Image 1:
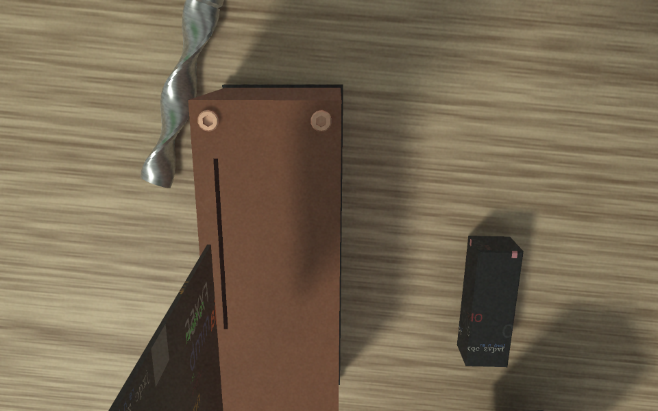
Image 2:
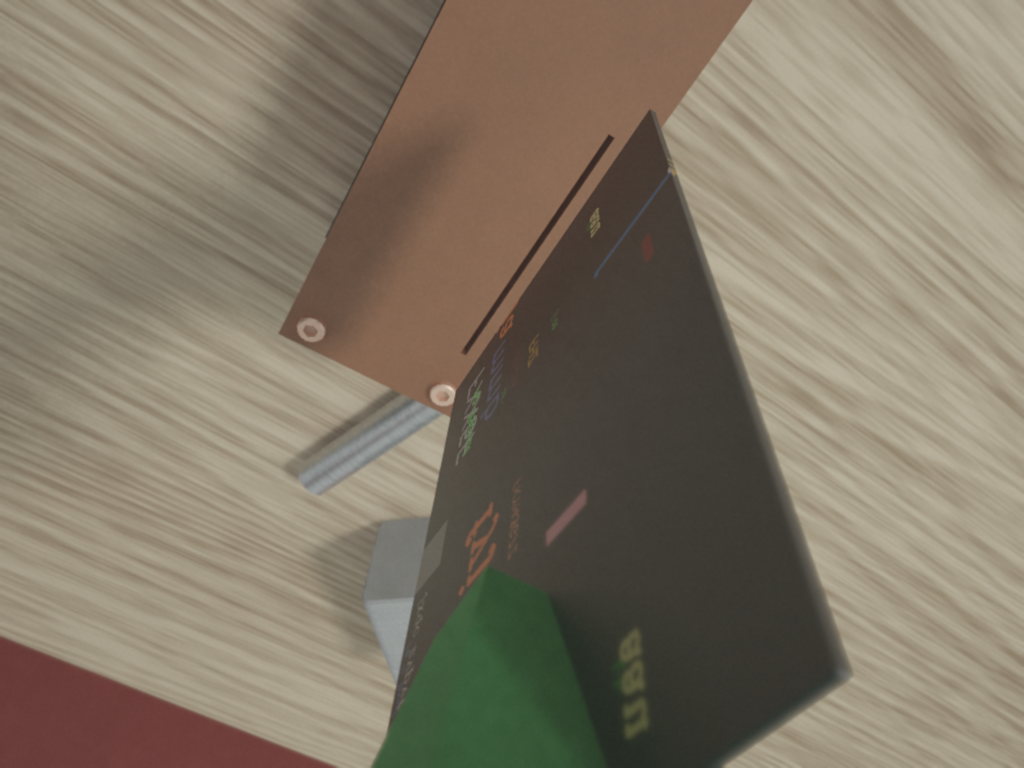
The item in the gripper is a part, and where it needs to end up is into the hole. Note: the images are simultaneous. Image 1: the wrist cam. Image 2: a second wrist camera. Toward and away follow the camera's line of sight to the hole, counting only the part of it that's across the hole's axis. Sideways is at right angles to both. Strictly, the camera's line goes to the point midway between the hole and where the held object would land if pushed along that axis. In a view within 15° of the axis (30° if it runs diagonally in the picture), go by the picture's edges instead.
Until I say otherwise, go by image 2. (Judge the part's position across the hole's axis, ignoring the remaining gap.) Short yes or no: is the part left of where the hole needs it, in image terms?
No
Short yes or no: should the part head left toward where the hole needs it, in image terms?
Yes
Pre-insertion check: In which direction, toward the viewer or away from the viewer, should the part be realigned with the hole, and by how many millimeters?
Away from the viewer, 13.9 mm
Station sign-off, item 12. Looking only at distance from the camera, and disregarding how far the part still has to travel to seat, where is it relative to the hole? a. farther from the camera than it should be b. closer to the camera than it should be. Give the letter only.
b
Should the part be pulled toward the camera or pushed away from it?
pushed
